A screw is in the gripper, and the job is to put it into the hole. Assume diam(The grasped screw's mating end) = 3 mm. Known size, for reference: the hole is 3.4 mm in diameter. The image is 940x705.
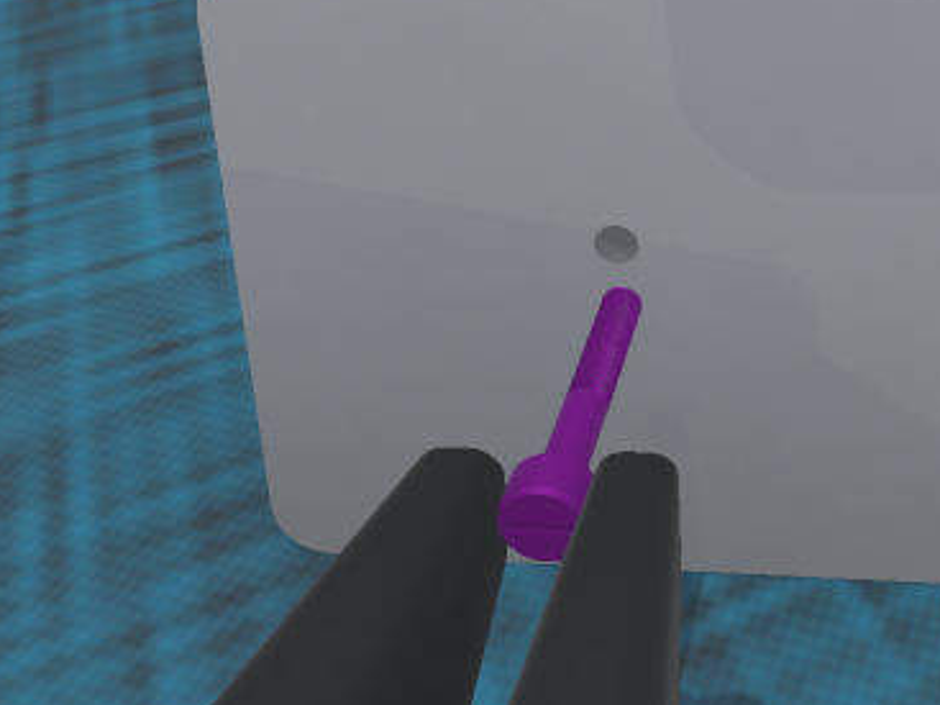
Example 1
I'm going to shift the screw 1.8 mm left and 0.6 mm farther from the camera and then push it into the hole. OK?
Yes. It's already straight, so go ahead.
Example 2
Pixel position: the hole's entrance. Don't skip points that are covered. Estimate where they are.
[616, 244]
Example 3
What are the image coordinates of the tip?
[622, 302]
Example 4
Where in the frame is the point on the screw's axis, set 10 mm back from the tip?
[584, 410]
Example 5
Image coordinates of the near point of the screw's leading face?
[628, 286]
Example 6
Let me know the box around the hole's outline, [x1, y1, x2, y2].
[593, 225, 638, 263]
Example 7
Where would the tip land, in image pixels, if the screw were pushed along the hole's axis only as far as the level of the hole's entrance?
[640, 245]
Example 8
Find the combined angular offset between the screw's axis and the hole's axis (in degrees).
2
